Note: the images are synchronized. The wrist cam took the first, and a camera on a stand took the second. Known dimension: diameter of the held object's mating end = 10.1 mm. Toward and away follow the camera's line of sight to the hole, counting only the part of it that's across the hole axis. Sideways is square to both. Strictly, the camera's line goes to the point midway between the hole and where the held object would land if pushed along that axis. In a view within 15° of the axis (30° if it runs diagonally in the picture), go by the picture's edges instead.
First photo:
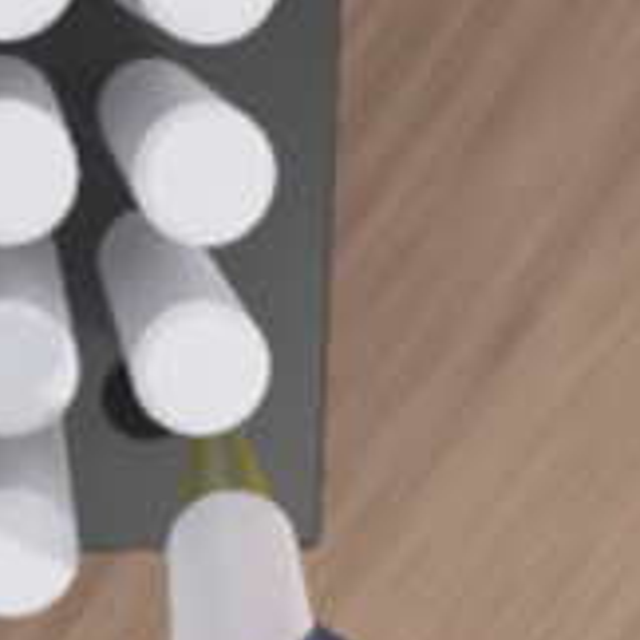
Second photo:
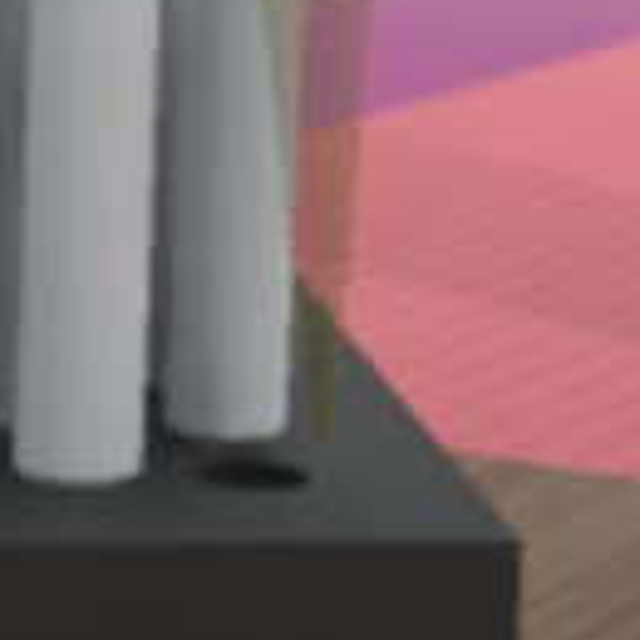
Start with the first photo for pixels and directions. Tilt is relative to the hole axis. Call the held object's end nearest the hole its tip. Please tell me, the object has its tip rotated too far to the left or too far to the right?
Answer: Too far to the right.
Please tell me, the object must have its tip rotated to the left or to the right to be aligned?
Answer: To the left.
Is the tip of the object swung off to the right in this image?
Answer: Yes.
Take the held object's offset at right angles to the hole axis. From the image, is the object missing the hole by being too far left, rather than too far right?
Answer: No
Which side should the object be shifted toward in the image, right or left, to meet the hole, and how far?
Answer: Left, 7 mm
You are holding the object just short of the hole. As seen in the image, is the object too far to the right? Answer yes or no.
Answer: Yes
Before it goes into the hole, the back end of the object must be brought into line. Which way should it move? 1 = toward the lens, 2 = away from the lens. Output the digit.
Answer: 1
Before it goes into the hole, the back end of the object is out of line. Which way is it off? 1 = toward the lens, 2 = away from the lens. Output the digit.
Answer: 2
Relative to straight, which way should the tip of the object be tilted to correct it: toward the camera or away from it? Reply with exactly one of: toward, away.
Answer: away
